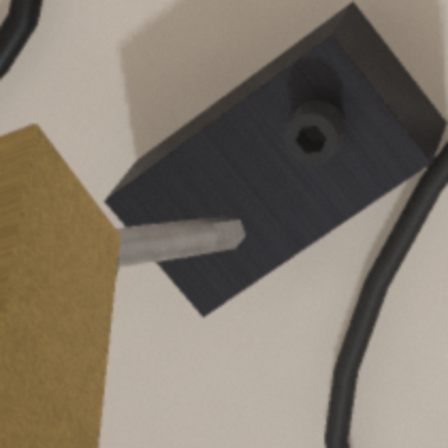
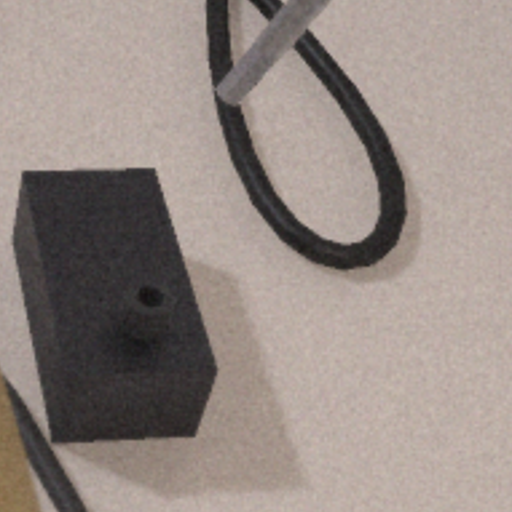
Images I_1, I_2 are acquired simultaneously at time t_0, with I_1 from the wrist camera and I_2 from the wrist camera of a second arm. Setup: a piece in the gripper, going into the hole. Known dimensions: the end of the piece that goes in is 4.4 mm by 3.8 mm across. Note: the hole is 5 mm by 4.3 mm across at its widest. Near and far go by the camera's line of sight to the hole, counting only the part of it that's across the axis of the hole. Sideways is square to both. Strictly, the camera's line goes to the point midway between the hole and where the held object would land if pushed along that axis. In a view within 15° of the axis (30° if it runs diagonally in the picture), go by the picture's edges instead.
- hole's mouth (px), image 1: (310,139)
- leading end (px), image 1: (230,232)
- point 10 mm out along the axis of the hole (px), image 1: (297,162)
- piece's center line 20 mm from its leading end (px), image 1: (169,240)
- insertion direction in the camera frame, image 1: [0.14, -0.43, 0.89]
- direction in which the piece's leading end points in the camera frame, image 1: [0.26, -0.10, 0.96]
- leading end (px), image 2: (227,96)
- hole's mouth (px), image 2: (150,296)
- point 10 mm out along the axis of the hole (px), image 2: (161,255)
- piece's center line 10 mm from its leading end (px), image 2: (268,48)
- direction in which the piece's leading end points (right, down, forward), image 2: [-0.42, 0.58, 0.70]
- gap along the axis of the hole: 4.32 cm
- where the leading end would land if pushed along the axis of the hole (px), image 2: (170,296)
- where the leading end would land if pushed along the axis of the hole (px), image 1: (297,121)
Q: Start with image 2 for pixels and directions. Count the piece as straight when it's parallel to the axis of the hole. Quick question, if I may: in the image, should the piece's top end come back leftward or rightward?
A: It should come back 21° leftward.
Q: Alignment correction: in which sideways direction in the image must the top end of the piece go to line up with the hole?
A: Left
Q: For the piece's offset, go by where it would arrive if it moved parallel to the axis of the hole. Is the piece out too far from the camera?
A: Yes
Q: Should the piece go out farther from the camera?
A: No
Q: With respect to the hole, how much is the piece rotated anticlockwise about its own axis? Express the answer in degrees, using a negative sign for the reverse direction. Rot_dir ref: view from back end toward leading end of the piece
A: -15
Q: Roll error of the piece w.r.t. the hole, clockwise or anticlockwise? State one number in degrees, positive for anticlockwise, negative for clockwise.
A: -15
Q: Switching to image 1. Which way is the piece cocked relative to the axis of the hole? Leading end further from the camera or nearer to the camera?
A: further
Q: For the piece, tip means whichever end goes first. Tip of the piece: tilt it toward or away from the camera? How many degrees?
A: Toward, 13°
